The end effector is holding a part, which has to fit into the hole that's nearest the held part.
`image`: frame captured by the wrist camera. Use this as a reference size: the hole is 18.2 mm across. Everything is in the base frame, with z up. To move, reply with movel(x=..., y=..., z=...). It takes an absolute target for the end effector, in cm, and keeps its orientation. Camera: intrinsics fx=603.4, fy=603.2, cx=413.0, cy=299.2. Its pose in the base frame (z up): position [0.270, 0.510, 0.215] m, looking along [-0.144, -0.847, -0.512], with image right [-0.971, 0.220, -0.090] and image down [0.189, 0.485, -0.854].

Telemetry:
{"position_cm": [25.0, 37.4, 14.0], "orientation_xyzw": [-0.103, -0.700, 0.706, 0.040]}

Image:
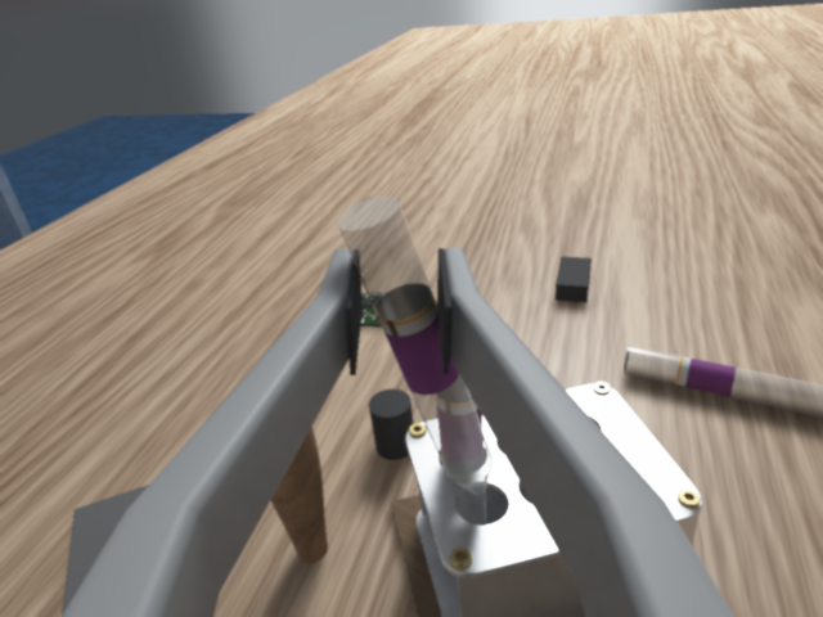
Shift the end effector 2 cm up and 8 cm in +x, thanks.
movel(x=33.0, y=37.4, z=16.0)
